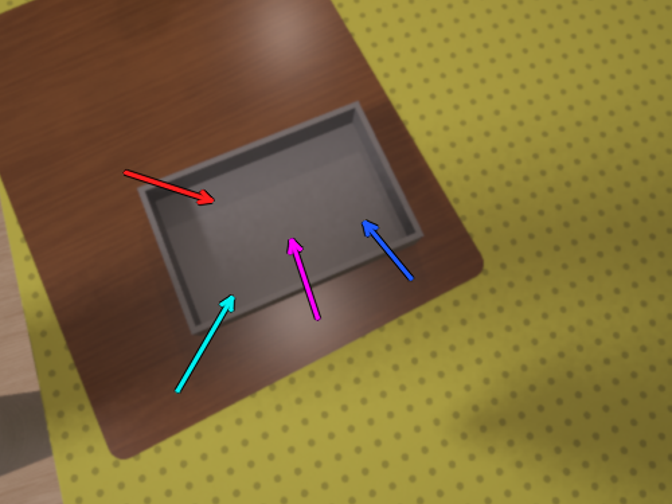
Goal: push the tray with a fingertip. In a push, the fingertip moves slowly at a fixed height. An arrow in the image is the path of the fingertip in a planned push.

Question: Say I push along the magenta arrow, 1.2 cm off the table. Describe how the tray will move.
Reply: It slides along with almost no turn.

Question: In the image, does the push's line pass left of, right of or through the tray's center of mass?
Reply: Through it

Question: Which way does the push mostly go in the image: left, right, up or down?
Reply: up
